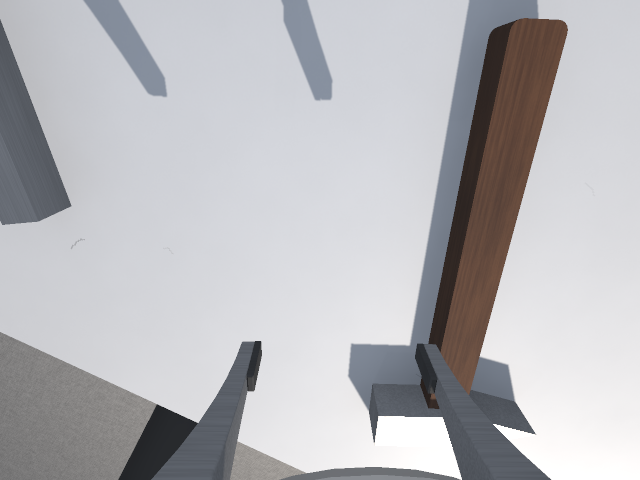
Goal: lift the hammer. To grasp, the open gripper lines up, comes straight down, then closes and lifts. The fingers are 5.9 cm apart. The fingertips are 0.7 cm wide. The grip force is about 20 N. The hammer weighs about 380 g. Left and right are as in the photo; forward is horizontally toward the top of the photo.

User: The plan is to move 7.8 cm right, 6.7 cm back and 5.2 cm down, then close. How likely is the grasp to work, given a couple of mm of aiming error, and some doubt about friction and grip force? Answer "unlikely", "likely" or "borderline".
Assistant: likely

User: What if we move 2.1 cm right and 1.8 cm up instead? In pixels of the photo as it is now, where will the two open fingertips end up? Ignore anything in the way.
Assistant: (317, 383) and (492, 385)

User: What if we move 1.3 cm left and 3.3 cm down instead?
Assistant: (244, 300) and (370, 302)

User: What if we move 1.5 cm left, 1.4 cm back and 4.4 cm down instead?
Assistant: (246, 312) and (361, 314)

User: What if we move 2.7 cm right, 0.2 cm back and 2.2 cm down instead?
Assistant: (331, 318) and (464, 320)

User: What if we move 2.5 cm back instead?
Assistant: (265, 396) and (409, 398)

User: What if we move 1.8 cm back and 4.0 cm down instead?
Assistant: (275, 322) and (391, 324)

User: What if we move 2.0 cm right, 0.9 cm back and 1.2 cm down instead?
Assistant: (314, 346) and (452, 348)
